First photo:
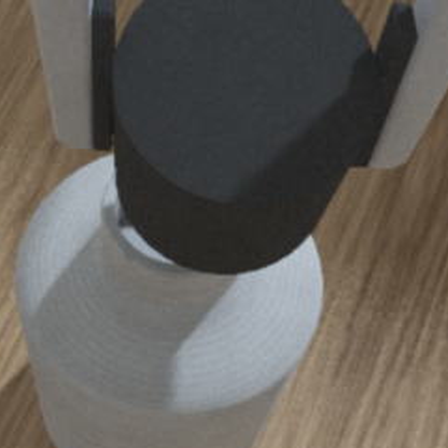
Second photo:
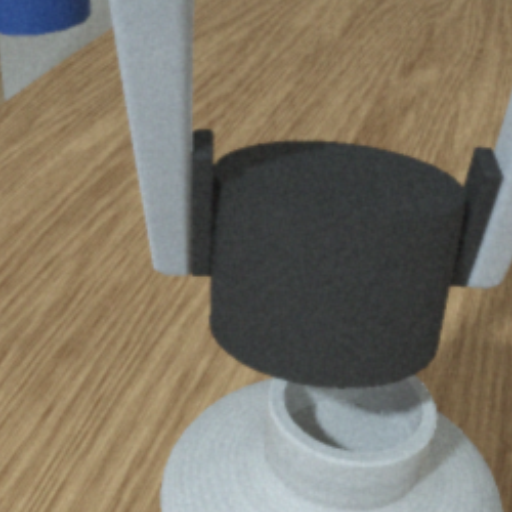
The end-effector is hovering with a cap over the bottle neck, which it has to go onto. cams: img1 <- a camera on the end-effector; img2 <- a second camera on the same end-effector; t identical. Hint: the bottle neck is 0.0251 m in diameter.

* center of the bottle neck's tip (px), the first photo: (178, 207)
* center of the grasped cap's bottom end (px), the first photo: (222, 173)
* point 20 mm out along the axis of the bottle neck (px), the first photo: (190, 119)
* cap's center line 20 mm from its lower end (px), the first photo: (243, 91)
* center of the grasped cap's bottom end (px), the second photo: (324, 328)
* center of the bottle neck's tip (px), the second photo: (353, 401)
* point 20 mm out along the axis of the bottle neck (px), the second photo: (374, 290)
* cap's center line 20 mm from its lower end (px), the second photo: (338, 192)
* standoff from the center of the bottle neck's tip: 12 mm
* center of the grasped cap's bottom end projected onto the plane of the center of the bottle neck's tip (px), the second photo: (315, 390)
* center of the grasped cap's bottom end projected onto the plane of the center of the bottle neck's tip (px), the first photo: (212, 220)
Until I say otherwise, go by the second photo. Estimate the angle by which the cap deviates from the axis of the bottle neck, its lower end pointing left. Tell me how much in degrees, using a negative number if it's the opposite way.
-2
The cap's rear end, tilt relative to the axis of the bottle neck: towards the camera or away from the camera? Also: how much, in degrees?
away, 10 degrees
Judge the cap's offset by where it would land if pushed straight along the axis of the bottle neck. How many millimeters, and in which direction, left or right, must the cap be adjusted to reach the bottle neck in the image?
6 mm, right
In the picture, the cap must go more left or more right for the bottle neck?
More right
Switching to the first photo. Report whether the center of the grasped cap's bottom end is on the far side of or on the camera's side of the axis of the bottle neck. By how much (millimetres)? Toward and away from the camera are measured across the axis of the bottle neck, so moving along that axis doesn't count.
camera's side, 1 mm
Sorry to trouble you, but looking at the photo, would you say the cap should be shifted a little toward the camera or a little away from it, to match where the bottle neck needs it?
away
